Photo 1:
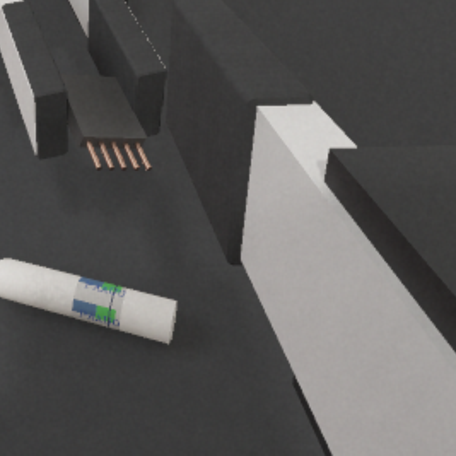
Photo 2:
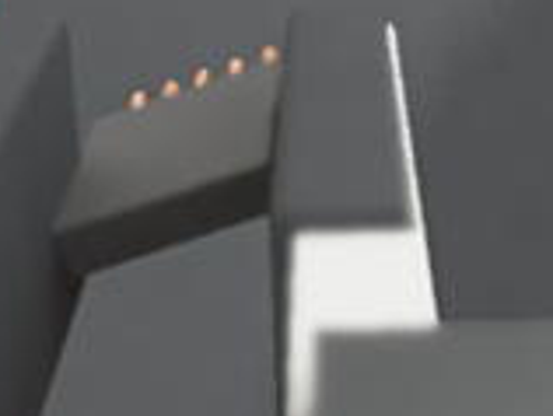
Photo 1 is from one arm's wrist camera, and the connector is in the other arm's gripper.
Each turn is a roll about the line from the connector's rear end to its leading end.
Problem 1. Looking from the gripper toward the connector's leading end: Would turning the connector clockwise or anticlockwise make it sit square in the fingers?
clockwise
